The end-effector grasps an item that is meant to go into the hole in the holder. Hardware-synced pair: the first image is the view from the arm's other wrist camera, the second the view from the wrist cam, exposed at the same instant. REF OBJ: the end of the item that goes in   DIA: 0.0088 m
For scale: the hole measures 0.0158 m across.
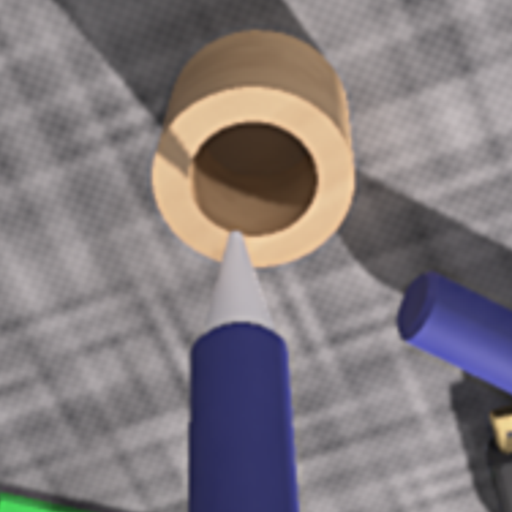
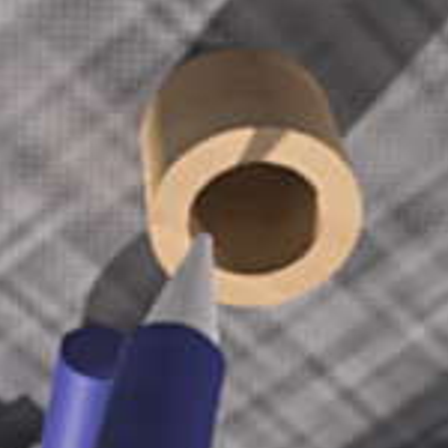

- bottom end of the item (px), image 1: (235, 236)
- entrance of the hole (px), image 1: (253, 180)
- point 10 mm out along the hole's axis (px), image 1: (250, 222)
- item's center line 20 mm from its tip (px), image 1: (239, 379)
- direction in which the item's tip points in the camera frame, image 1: [-0.08, -0.61, 0.79]
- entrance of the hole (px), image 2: (255, 220)
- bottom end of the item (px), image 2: (203, 238)
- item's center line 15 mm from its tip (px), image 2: (177, 344)
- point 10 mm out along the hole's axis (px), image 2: (267, 275)
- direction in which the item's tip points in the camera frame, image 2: [0.21, -0.53, 0.82]
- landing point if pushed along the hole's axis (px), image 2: (201, 221)
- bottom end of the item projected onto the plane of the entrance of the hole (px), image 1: (236, 222)
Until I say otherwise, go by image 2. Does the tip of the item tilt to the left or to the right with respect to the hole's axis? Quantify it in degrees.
right, 16.4°
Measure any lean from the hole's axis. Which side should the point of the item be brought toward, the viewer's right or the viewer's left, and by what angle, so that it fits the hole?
The viewer's left, 16.4°
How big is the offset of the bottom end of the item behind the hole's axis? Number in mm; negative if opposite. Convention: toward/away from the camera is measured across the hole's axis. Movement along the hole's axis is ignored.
-1.1
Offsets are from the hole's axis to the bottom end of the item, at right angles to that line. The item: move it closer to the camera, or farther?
Farther
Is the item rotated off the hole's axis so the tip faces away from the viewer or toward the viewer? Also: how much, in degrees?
toward, 7.0°
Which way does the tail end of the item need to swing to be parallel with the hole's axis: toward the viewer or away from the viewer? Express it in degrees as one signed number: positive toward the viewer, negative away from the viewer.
7.0
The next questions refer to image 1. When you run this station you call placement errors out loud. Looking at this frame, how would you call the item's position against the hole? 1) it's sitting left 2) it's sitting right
1
